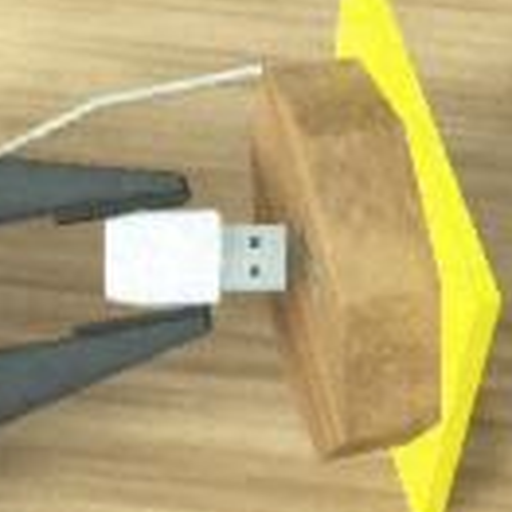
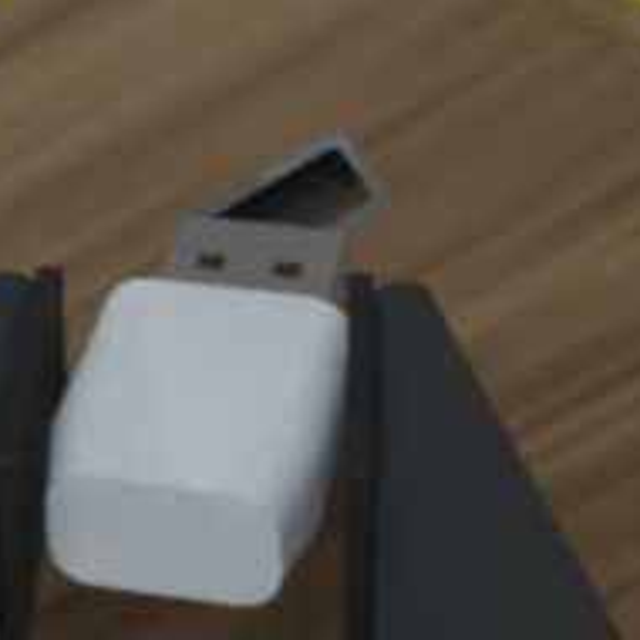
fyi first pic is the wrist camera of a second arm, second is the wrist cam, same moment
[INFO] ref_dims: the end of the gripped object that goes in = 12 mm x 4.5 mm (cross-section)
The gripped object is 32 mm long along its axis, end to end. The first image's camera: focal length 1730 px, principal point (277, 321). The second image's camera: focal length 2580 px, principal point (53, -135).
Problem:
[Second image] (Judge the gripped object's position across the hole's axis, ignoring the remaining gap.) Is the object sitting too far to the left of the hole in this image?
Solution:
Yes
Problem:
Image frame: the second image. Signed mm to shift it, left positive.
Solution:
-1 mm
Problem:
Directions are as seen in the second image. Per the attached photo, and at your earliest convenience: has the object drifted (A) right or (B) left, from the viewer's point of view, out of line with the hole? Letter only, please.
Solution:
B
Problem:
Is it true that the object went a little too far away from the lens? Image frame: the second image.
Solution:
Yes
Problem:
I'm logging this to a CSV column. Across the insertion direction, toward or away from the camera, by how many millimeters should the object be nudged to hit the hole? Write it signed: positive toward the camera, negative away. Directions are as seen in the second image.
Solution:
1
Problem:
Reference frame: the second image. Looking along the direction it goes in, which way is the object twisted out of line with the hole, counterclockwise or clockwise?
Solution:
It's twisted 34° clockwise out of line.
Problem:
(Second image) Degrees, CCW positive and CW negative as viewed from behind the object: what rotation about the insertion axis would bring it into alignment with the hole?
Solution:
34°
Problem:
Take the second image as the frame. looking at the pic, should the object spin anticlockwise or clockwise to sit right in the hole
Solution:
anticlockwise
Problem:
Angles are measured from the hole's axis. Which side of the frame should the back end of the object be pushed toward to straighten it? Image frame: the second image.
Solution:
Right
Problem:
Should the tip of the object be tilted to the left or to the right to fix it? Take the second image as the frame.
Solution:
The tip should be tilted to the left.
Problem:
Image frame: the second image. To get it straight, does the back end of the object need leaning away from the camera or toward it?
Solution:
Toward the camera
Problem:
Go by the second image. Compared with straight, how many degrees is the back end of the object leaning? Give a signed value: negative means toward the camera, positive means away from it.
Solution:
+7°
